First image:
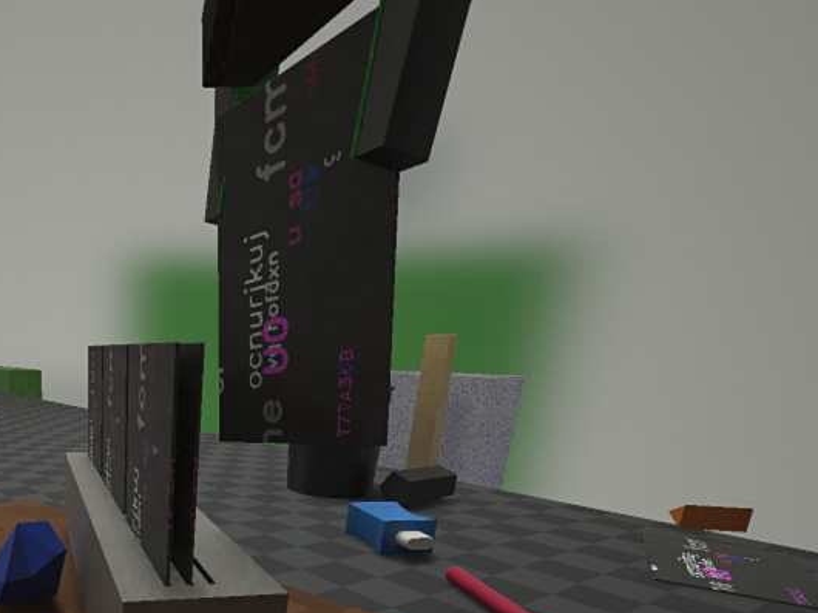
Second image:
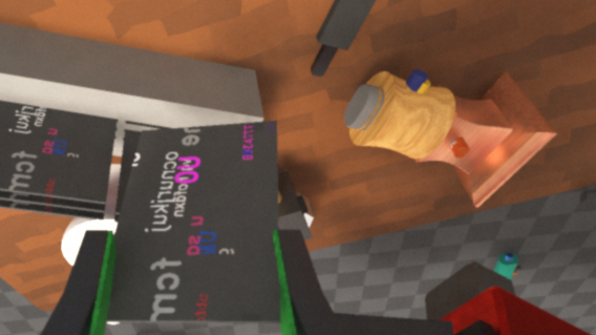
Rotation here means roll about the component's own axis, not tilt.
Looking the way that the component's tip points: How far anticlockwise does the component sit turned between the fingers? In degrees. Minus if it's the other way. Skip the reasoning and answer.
10
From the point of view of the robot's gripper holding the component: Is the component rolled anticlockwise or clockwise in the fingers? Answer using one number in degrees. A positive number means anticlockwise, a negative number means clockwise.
10
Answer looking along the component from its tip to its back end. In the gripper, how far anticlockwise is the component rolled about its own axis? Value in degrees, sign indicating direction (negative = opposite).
-10
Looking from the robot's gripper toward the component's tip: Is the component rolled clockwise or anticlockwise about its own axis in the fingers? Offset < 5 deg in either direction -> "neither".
anticlockwise
